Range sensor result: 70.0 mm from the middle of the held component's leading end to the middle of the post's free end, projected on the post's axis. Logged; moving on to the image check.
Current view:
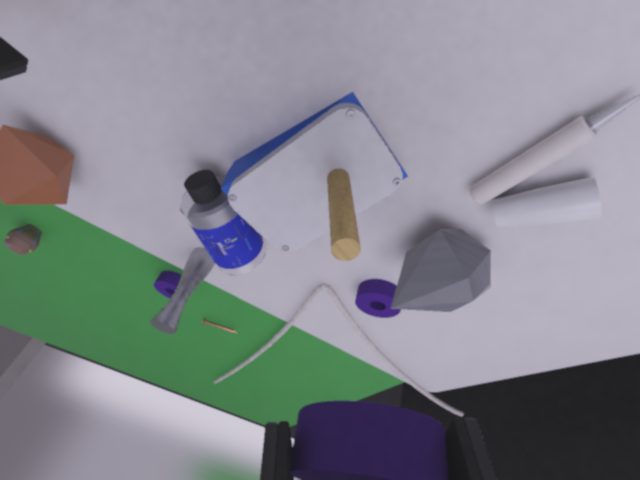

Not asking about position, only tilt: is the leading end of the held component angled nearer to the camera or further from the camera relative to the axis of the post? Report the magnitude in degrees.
11 degrees nearer
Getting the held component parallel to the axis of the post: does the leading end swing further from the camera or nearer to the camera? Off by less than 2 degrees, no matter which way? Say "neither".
Further
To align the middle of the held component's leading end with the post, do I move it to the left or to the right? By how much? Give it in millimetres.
1 mm left
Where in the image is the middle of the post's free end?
(345, 250)
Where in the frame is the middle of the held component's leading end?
(369, 422)
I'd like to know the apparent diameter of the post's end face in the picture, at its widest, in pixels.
30
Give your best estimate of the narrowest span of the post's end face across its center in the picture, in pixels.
23
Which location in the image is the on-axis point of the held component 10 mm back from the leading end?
(367, 467)
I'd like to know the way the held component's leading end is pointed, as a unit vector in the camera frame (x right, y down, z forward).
[0.13, -0.77, 0.63]
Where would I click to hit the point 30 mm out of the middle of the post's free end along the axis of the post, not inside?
(351, 305)
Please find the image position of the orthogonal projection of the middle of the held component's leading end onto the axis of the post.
(364, 423)
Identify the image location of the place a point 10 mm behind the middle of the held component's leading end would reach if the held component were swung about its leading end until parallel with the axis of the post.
(374, 465)
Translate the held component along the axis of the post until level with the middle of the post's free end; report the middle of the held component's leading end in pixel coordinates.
(349, 249)
